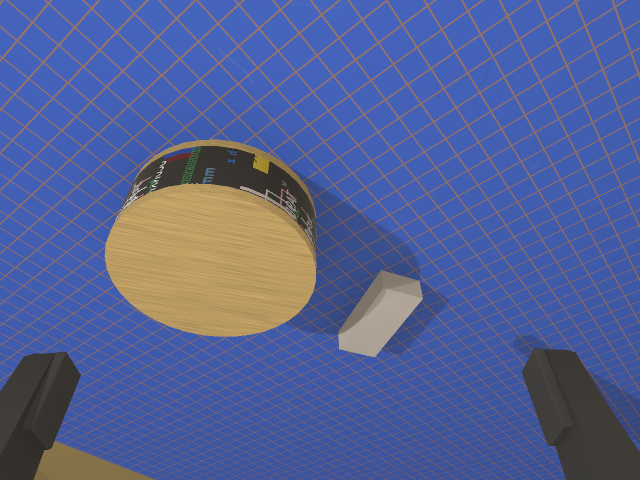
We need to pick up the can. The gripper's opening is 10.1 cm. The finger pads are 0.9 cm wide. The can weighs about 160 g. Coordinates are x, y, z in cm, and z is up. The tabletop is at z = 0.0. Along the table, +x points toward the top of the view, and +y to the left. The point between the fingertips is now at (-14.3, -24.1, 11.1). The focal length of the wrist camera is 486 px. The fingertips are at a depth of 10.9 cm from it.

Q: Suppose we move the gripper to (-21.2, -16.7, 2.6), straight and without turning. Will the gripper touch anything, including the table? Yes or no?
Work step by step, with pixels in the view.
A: Path of the gripper's tip: (300, 361) to (145, 286)
Height above the table: 11.1 cm to 2.6 cm
After 11.8 cm, a finger hits the can at (274, 296).
Answer: Yes

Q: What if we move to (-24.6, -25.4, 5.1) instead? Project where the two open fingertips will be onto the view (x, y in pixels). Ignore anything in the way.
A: (229, 376) and (449, 374)

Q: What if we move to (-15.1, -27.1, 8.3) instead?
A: (230, 292) and (595, 290)

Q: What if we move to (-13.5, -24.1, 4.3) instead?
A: (145, 162) and (465, 160)

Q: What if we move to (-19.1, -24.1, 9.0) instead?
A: (149, 390) and (462, 388)

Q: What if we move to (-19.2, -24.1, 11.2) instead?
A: (131, 461) and (479, 459)

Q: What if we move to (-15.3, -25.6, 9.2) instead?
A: (170, 322) and (550, 320)
